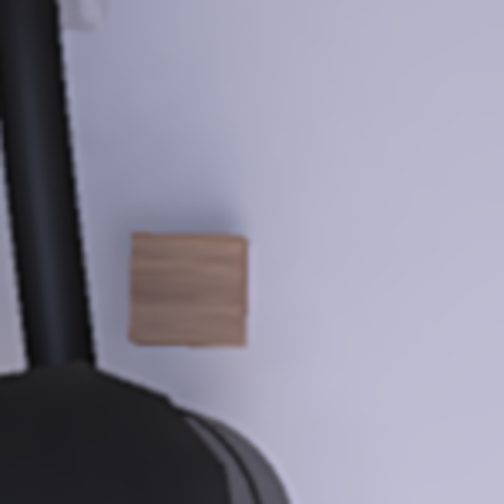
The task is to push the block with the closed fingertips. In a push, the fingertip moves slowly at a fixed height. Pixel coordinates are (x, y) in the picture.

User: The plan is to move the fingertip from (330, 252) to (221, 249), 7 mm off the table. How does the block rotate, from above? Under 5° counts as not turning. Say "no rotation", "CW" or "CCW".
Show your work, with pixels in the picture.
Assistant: In the picture, it goes mostly left.
The center of mass is at (189, 290).
The push's line passes above the center of mass.
Pushing left, above the center of mass, turns it counterclockwise.
Answer: CCW
